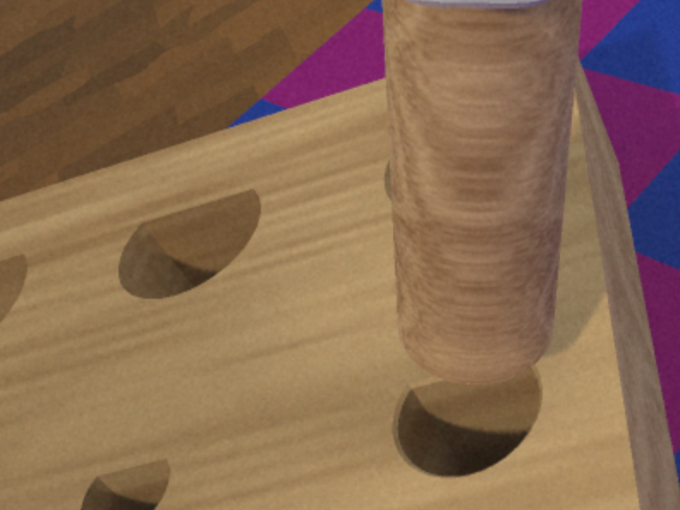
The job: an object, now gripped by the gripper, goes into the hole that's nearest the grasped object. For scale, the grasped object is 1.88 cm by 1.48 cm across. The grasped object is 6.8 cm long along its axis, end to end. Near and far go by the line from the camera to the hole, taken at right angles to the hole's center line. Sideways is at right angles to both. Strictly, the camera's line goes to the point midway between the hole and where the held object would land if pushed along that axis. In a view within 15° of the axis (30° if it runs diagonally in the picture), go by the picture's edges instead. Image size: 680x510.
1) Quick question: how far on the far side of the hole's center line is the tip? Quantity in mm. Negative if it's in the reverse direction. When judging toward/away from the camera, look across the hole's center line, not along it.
1.4
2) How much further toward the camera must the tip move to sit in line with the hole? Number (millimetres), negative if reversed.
1.4
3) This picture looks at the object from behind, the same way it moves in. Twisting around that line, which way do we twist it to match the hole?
Counterclockwise.
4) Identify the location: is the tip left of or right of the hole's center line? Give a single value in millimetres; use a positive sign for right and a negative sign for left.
6.2
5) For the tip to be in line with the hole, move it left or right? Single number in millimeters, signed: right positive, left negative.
-6.2
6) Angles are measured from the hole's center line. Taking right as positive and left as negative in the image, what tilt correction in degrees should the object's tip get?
19.7°
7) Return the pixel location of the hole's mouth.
(466, 406)
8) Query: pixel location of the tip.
(475, 322)
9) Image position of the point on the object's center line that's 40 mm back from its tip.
(481, 46)
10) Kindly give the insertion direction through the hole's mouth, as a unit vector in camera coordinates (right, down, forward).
[0.34, 0.71, 0.62]
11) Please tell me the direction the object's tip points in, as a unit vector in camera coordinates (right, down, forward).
[-0.02, 0.76, 0.64]
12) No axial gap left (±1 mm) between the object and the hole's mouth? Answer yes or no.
No
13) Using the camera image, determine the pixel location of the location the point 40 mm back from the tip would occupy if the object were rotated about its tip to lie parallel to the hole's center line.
(333, 70)
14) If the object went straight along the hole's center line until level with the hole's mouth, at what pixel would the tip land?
(504, 373)
